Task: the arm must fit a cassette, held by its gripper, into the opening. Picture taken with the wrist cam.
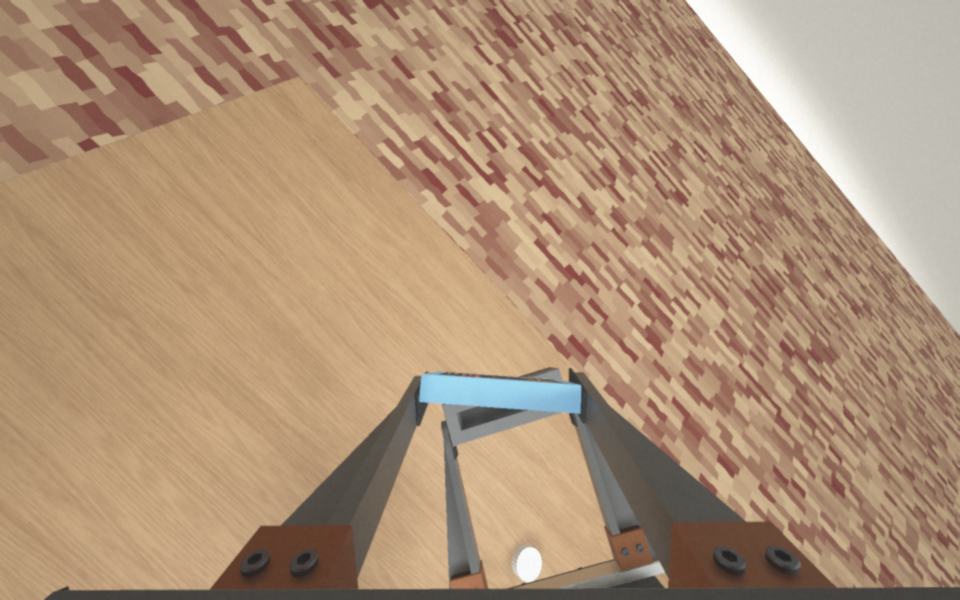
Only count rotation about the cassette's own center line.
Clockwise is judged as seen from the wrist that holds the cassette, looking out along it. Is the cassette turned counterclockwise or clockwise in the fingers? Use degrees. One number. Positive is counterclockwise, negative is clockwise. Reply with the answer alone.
-5
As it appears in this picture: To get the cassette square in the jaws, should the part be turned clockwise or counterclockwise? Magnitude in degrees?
Counterclockwise, 5°
